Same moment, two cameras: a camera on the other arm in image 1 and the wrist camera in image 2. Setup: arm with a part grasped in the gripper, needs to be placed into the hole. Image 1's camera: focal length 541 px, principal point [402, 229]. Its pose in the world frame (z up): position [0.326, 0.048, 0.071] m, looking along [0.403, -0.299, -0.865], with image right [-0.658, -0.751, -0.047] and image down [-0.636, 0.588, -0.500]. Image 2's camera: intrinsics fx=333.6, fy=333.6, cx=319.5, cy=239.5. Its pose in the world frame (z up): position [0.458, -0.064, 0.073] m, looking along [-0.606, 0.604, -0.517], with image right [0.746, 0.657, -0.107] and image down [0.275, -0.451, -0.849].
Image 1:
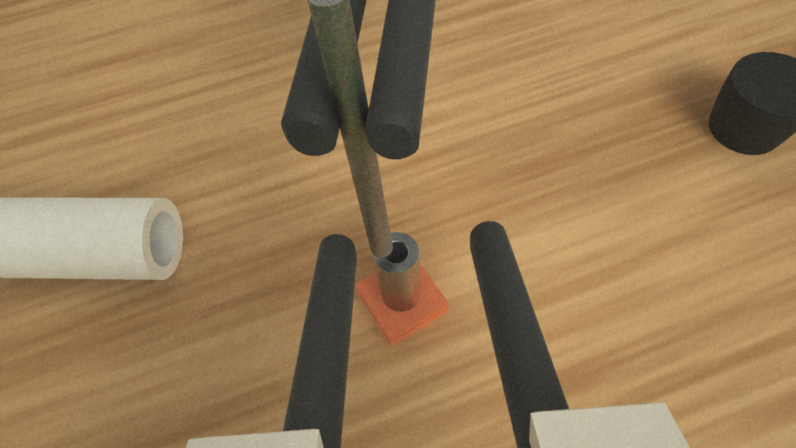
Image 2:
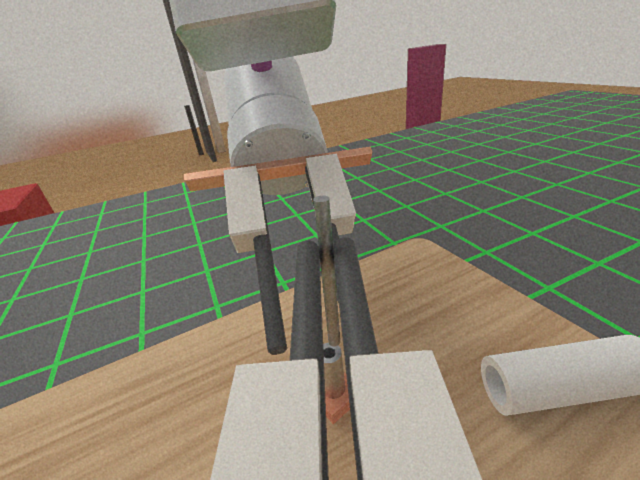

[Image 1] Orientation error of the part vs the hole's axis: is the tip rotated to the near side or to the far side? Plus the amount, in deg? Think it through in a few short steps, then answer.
If it were straight, the part would be seen about 29° from end-on
It's seen about 29° from end-on
Its upper end leans 29 - 29 = 0°
=> 0 deg

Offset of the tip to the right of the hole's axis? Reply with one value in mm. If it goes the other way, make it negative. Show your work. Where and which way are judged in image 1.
Tip at [381, 247], hole at [396, 252]
Gap along the axis ≈ 5.1 mm
Pushed straight in, it lands at [383, 256]
Its miss has a component of 13.4 px left
Scale that way ≈ 3.82 px/mm
Offset = 13.4 / 3.82 = 3.5 mm
=> -3.5

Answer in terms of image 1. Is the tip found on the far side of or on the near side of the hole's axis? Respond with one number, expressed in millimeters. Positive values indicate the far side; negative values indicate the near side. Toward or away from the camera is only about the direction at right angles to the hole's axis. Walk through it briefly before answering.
Image 1: tip at [381, 247], hole at [396, 252]
Image 2: tip at [334, 341], hole at [328, 352]
Let g be the gap along the axis, d the offset away from image 1's camera, and s the offset to the right in image 1
s ≈ -3.5 mm
In image 1 it looks 1.5 mm out along the axis: 0.47 g + 0.88 d + 0.02 s = 1.5
In image 2 it looks 4.4 mm out along the axis: 0.65 g - 0.75 d - 0.14 s = 4.4
Solving: g = 5.0 mm, d = -0.9 mm
=> -0.9

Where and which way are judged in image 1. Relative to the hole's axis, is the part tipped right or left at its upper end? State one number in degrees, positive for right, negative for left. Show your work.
Tip at [381, 247]
50 mm back along its center line: [352, 111]
If it were straight, that would be at [358, 111]
The difference has a component of 5.9 px left
At about 5.77 px/mm, that's 5.9 / 5.77 = 1.0 mm
Its upper end leans asin(1.0 / 50) = 1° that way, so its tip points right
=> -1
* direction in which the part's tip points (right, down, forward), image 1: [0.07, 0.50, 0.86]
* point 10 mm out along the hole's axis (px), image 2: [326, 337]
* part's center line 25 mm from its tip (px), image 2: [330, 301]
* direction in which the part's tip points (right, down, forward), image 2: [0.09, 0.85, 0.52]
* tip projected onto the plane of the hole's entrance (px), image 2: [335, 349]

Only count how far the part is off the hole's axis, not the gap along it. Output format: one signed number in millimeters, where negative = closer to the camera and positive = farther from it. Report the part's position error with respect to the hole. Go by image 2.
1.5
